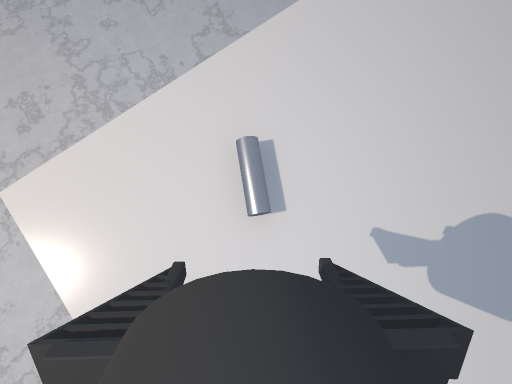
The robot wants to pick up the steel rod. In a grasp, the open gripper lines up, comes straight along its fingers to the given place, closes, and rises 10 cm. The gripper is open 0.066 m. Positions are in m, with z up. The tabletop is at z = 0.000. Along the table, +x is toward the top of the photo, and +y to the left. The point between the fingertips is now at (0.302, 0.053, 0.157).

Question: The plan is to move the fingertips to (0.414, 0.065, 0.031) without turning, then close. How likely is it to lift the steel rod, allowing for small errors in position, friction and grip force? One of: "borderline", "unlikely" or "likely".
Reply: unlikely

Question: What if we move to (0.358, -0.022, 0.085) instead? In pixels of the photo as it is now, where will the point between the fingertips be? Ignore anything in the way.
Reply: (345, 187)
